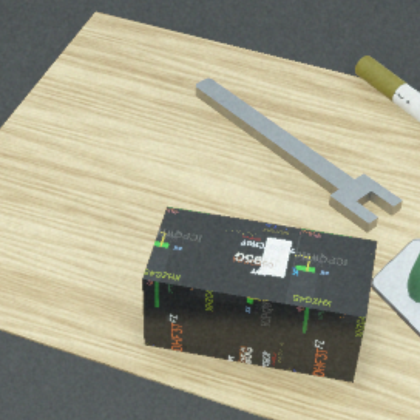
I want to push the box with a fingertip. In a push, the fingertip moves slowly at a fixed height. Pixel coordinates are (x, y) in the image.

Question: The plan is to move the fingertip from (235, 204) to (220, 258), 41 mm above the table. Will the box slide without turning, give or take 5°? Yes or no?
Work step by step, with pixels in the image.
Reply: In the image, it goes mostly down.
The center of mass is at (259, 293). Projected to the push's height, it's at (260, 278).
The push's line passes left of the center of mass.
Pushing down, left of the center of mass, turns it counterclockwise.
Answer: No
